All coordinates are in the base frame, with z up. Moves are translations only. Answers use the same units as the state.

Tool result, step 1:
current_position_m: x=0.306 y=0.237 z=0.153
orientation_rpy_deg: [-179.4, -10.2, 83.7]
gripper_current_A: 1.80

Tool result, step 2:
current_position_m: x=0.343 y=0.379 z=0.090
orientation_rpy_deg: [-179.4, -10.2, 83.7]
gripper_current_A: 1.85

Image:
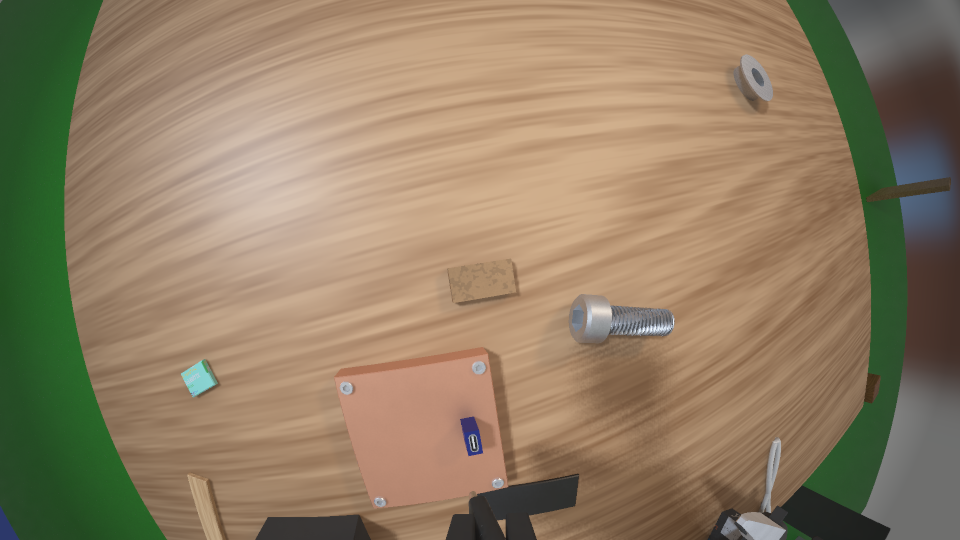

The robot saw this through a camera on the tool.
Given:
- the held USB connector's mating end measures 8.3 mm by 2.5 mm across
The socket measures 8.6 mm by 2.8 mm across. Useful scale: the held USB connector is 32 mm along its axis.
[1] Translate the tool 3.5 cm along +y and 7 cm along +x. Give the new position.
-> x=0.413 y=0.414 z=0.090
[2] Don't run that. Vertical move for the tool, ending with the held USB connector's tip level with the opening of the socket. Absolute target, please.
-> x=0.343 y=0.379 z=0.048
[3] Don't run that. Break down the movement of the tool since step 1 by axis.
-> x=0.037 y=0.142 z=-0.063
